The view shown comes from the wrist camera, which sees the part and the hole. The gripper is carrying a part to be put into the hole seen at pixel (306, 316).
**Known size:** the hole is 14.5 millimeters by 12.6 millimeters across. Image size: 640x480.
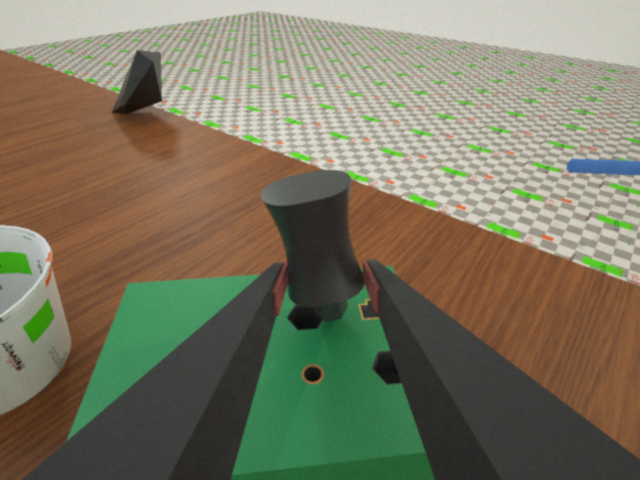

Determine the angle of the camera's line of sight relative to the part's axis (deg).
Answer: 48.2°

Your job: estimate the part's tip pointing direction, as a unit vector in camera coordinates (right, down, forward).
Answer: [0.16, 0.83, 0.54]

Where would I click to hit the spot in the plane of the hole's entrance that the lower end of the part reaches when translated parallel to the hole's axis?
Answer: [331, 317]

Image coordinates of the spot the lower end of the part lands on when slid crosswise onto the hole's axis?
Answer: [306, 309]

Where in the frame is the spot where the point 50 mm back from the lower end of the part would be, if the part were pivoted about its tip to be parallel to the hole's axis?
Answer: [336, 203]

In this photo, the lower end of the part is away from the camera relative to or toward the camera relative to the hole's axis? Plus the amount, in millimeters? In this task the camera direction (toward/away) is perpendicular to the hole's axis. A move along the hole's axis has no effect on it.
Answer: toward, 0.4 mm

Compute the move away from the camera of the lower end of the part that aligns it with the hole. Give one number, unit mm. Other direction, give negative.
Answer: 0.4

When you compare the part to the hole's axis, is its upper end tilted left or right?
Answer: left

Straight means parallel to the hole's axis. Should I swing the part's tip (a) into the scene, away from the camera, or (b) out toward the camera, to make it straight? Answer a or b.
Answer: a

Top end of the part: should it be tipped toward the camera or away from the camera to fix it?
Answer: toward

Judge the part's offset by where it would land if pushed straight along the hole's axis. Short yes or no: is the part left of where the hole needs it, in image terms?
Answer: No
